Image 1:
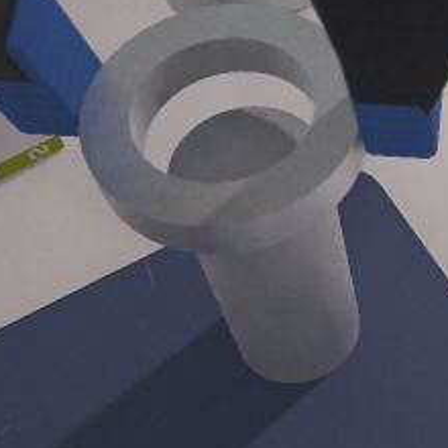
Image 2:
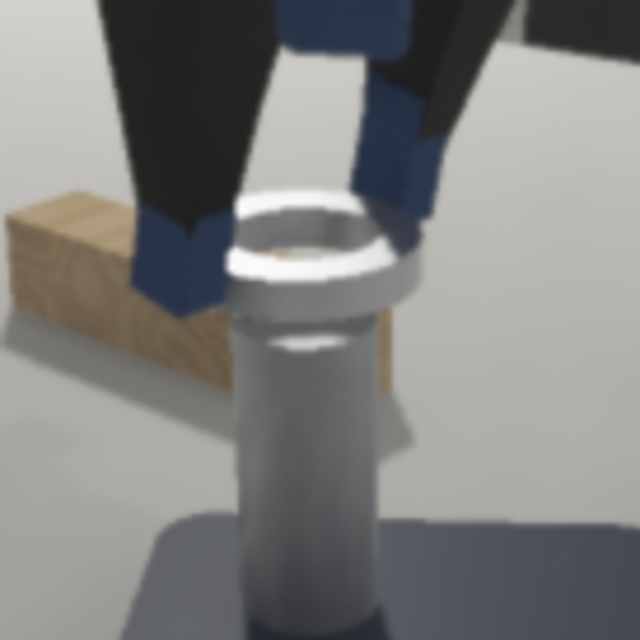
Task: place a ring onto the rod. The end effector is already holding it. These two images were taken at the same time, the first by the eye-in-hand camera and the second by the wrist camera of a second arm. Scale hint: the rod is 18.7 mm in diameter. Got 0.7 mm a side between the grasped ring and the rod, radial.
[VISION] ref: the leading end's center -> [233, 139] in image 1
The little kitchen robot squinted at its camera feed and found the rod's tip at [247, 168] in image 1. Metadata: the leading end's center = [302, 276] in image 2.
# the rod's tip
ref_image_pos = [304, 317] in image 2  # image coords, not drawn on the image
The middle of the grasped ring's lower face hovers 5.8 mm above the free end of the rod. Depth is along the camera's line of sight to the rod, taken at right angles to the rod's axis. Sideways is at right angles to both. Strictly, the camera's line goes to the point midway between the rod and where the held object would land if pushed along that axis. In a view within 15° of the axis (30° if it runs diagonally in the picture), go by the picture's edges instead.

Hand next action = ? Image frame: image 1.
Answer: It's lined up and straight, so guide it straight on.

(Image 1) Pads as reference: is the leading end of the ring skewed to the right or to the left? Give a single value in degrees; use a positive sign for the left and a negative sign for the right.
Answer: 0
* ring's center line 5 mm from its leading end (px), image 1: [224, 112]
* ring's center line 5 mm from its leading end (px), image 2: [301, 239]
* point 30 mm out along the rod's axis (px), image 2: [300, 91]
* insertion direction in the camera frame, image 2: [0.00, 0.95, 0.31]
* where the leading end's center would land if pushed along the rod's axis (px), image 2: [303, 319]
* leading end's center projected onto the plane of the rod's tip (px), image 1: [243, 169]

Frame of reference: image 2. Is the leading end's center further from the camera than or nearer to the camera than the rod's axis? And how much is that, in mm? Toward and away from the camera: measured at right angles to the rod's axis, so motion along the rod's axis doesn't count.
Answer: 0.4 mm nearer
